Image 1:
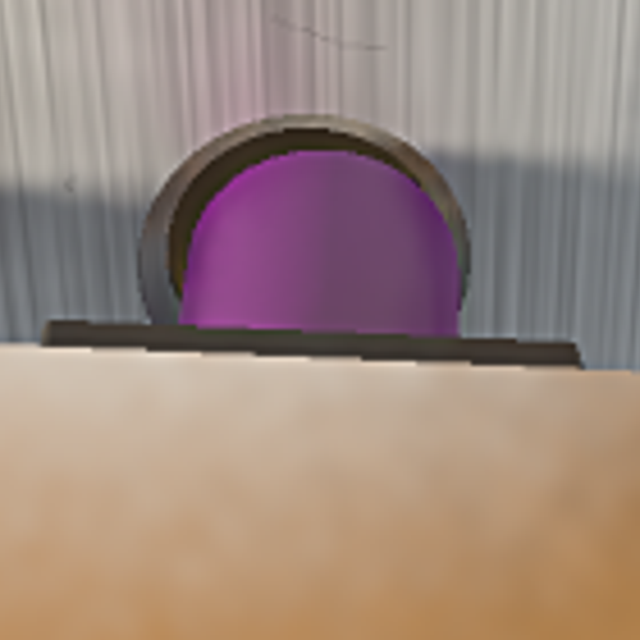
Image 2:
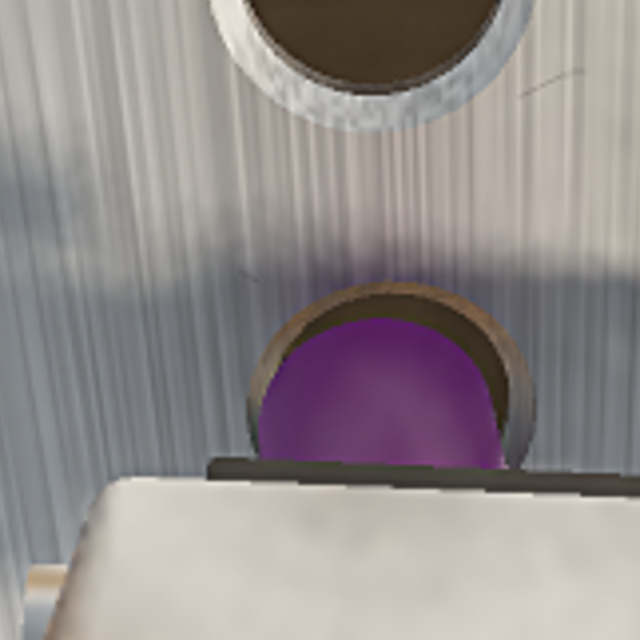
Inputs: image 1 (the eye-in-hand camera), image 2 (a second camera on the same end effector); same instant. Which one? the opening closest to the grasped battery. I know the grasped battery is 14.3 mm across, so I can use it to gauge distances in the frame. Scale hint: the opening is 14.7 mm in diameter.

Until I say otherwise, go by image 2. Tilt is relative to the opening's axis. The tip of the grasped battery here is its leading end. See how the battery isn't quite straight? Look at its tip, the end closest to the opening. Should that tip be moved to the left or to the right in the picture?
Right
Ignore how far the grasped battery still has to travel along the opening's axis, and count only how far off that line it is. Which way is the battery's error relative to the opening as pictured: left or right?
Left
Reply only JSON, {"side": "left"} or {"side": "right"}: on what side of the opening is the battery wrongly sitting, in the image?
{"side": "left"}
